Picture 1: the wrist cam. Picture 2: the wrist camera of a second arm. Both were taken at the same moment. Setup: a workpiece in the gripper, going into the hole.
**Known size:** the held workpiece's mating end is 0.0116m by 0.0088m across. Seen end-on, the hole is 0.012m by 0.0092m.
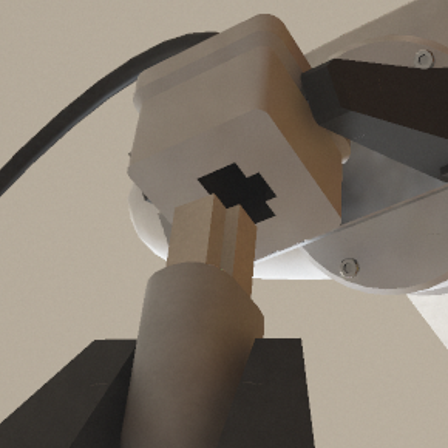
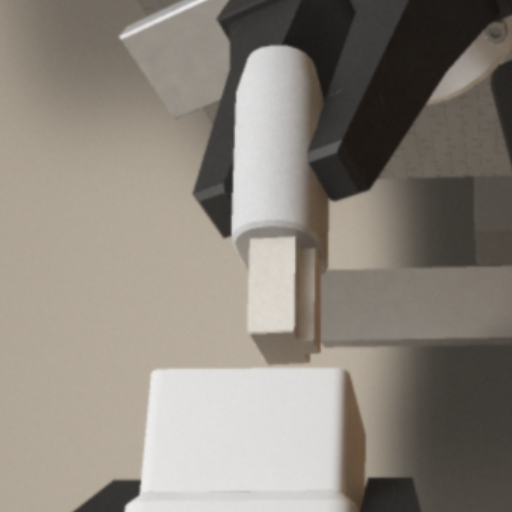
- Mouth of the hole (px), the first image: x=237, y=197
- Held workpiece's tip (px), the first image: x=216, y=225
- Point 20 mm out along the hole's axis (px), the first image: x=227, y=289
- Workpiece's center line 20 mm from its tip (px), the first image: x=203, y=332
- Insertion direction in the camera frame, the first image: [-0.01, -0.80, 0.60]
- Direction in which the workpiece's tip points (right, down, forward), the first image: [0.00, -0.82, 0.57]
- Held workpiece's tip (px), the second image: x=279, y=349
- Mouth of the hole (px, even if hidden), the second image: x=267, y=408
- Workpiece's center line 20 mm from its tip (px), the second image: x=282, y=226
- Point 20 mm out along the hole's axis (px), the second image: x=274, y=278
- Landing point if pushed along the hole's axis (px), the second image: x=276, y=420
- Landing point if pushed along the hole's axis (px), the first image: x=222, y=176
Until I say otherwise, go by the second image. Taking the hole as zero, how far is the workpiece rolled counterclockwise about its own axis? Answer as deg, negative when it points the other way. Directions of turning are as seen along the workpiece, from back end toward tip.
-2
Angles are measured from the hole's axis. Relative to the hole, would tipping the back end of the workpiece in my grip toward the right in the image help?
Yes
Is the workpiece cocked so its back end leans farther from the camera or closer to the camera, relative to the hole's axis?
Closer
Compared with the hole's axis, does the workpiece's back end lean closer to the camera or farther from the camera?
Closer
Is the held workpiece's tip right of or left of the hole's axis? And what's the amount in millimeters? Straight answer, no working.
1 mm right
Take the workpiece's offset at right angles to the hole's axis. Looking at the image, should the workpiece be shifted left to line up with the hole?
Yes
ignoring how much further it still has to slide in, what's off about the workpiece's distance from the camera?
it's too far
